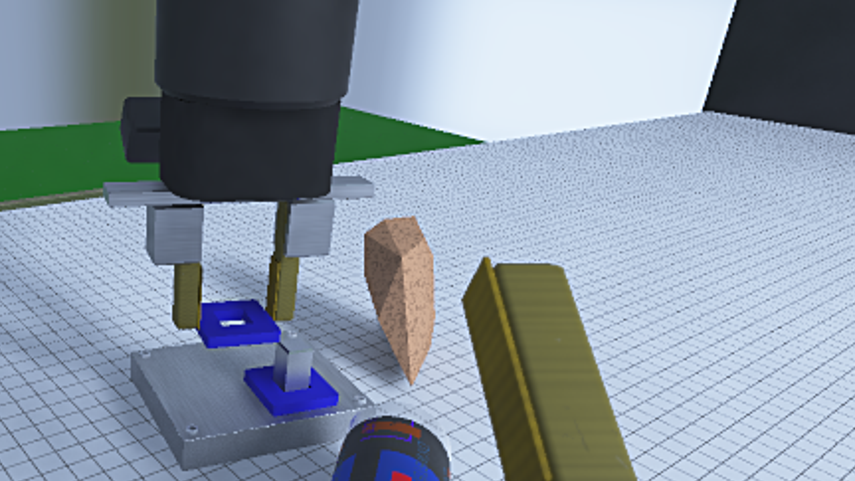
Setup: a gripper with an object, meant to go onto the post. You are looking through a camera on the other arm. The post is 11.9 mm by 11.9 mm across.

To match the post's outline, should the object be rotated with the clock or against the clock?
against
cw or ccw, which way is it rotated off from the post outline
cw
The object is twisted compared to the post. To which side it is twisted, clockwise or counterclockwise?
Clockwise
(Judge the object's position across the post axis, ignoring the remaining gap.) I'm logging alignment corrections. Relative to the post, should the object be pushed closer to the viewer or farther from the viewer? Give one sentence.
It should be pushed farther from the viewer.
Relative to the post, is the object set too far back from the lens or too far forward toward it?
Too far forward toward the lens, 6.0 mm.
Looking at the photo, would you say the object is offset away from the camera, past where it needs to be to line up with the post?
No
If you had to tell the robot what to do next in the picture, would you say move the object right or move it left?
I'd say move it right.
